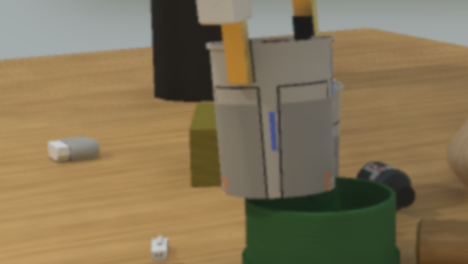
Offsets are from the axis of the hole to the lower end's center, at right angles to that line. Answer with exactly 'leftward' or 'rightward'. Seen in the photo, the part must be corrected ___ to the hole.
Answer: rightward
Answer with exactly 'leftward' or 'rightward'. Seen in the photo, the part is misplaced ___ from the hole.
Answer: leftward
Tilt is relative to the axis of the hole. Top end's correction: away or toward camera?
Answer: toward
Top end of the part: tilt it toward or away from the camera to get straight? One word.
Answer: toward
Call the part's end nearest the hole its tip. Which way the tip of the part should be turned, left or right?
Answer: It should be turned to the left.
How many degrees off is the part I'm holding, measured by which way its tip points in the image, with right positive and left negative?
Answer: 2°
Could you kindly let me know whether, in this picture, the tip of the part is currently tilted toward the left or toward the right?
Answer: The tip is tilted toward the right.
